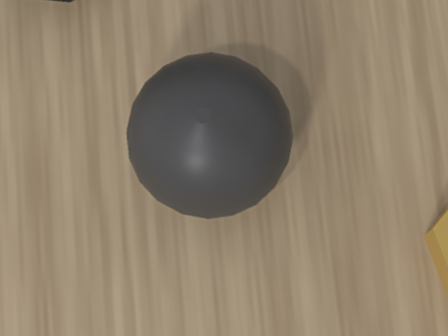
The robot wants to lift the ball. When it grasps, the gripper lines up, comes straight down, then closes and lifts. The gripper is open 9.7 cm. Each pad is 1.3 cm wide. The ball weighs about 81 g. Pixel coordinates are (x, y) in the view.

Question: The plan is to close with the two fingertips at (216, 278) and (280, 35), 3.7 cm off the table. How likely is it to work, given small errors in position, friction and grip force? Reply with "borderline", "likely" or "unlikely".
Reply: borderline
